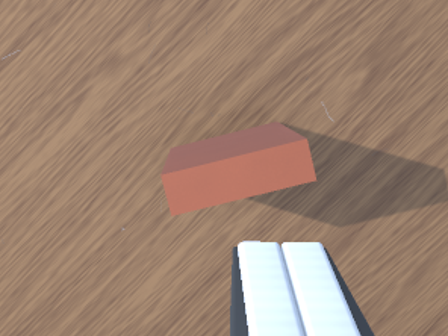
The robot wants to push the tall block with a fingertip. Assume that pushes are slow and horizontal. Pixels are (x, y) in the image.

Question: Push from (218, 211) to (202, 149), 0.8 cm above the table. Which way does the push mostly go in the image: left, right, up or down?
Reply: up

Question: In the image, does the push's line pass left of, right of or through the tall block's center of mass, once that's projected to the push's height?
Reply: Left of it

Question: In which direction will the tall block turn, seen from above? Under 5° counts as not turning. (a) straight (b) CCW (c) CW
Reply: c
